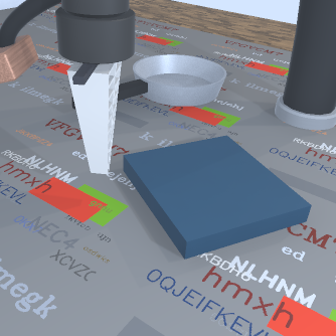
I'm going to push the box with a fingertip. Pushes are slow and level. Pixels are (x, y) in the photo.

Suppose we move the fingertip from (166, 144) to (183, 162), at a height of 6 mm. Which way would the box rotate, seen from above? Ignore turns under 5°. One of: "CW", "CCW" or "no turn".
no turn
